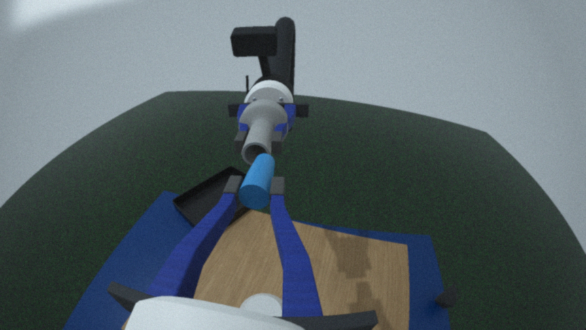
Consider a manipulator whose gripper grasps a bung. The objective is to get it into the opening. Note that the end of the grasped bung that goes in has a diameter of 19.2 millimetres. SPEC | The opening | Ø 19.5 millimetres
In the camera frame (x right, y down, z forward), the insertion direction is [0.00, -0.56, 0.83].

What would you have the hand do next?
Tilt the bung's tail end 5° right and 3° away from the camera, pivoting on its tip. Shift the bung 8.7 mm left. Then push it straight in.
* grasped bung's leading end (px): (265,162)
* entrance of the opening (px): (255,154)
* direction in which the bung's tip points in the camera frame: [0.07, -0.50, 0.86]
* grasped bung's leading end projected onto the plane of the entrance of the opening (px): (265,157)
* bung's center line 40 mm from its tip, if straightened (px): (259,196)
